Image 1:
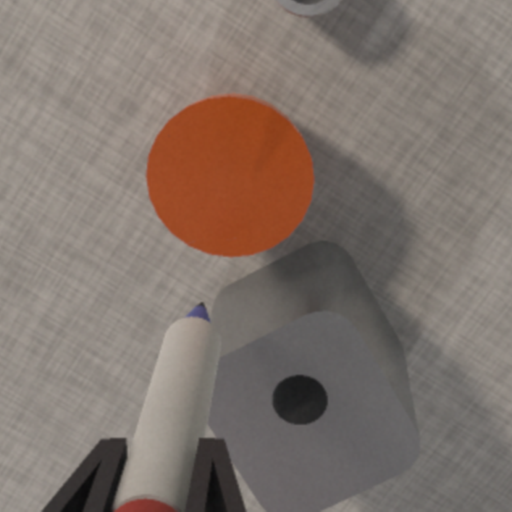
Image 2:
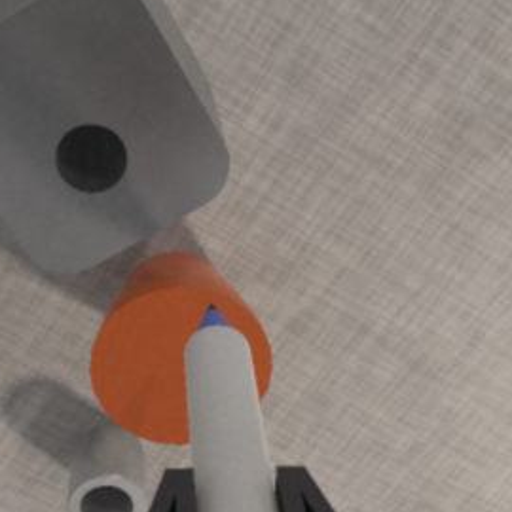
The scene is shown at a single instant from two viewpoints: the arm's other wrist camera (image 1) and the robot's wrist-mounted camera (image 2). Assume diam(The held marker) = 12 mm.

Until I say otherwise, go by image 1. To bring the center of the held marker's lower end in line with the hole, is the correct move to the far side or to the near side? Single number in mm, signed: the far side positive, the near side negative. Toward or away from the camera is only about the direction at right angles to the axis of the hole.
25.2
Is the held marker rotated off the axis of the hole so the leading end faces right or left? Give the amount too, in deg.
1.1° left
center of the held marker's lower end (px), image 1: (201, 304)
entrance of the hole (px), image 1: (299, 400)
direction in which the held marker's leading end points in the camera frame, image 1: [0.00, -0.26, 0.97]
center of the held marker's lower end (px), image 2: (211, 306)
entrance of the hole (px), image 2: (91, 159)
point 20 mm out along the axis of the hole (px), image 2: (88, 197)
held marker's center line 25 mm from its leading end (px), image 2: (219, 371)
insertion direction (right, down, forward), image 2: [-0.03, -0.47, 0.88]
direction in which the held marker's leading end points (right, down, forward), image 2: [-0.01, -0.47, 0.88]
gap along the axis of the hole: 7.0 mm
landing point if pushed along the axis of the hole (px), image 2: (208, 290)
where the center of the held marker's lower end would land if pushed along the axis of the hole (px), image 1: (205, 291)
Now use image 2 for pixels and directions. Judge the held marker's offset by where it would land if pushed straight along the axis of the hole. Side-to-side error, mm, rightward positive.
21.3 mm
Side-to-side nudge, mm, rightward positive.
-21.3 mm
